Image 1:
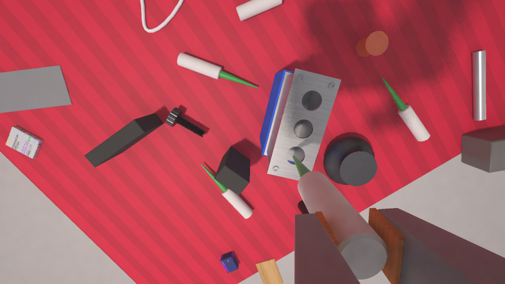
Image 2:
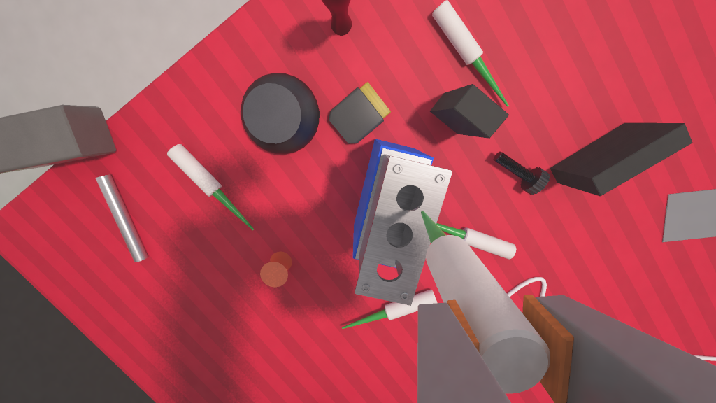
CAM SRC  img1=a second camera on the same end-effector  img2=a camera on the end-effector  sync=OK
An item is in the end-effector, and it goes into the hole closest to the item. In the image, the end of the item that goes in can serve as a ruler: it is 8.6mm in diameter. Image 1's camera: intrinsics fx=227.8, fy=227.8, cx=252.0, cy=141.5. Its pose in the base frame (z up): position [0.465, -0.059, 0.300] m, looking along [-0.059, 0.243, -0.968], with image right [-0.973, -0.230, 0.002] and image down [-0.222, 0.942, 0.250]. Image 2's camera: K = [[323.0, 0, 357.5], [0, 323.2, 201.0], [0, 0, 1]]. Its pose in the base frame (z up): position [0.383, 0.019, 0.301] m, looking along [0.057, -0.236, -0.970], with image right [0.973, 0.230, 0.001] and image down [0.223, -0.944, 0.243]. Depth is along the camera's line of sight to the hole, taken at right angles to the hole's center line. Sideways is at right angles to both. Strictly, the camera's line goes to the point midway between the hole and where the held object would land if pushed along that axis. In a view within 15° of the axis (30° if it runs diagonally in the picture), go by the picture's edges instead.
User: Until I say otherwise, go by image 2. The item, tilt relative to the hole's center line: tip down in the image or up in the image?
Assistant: Up
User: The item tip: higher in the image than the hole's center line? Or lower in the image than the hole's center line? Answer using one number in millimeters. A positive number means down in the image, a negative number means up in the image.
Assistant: 3.8
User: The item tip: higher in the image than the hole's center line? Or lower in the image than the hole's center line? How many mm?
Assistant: Lower, 3.8 mm
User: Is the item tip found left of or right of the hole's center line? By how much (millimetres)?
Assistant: Right, 4.1 mm
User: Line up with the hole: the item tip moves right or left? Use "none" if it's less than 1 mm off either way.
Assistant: Left
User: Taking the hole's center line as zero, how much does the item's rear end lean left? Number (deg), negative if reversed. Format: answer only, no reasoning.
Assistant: 1
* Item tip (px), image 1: (293, 156)
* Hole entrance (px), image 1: (295, 155)
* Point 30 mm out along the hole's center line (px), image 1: (304, 169)
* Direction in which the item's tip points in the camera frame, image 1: [-0.02, -0.22, 0.97]
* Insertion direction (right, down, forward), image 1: [0.00, -0.25, 0.97]
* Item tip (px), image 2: (422, 212)
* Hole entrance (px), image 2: (410, 198)
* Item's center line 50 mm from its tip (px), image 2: (448, 255)
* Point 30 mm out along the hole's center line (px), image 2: (420, 214)
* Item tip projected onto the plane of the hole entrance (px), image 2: (417, 205)
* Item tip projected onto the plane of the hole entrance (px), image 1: (290, 151)
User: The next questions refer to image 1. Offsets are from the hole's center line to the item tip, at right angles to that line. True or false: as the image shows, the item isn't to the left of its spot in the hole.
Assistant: False
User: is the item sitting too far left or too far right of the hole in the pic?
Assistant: too far left
